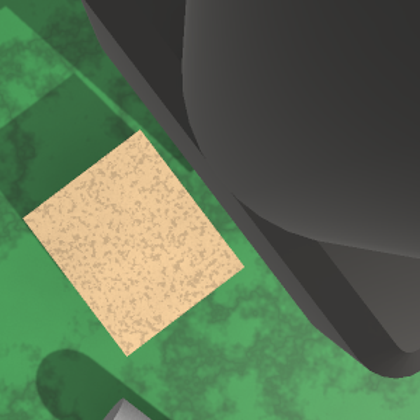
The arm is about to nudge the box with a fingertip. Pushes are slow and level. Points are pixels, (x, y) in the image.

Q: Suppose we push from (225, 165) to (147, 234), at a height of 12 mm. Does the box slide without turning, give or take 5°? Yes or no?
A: Yes
